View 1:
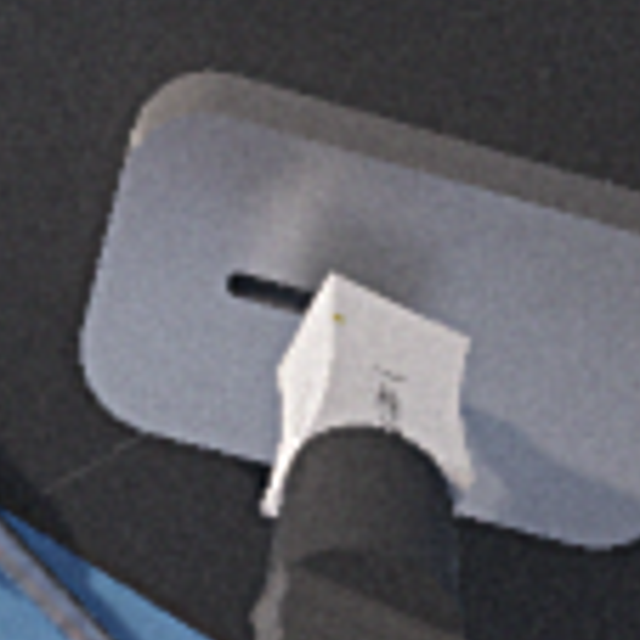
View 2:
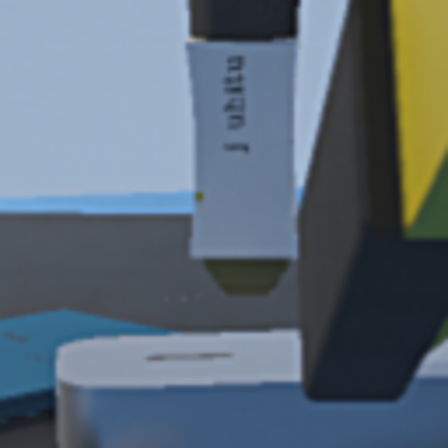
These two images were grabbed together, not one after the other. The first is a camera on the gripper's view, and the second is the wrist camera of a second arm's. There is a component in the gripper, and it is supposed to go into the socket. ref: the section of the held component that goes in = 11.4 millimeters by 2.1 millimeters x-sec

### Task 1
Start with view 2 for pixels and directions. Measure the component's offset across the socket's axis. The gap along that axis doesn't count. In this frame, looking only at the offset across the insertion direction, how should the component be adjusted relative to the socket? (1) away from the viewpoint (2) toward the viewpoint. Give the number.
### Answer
2
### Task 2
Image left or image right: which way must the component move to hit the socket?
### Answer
Image left
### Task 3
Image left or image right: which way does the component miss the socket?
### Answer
Image right
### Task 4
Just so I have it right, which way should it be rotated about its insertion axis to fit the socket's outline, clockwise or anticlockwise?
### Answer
Anticlockwise
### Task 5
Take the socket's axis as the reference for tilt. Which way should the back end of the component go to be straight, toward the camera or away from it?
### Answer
Away from the camera, by 8°.
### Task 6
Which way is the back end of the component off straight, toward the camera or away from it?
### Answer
Toward the camera, by 8°.
